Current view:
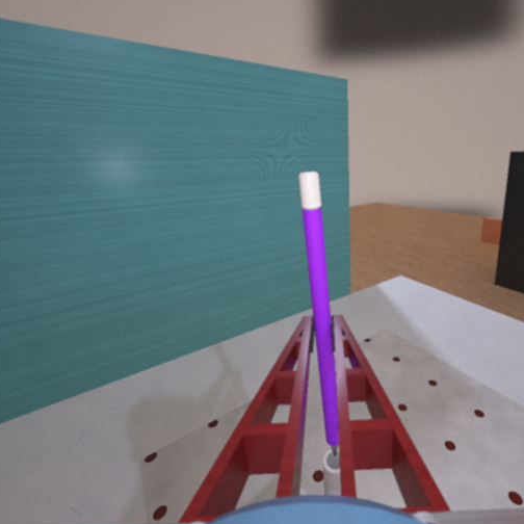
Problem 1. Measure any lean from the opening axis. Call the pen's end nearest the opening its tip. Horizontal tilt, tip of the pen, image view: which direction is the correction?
Left

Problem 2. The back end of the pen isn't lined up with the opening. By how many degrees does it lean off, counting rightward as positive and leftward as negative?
-3°

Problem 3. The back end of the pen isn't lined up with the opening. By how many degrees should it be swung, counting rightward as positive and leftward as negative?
+3°
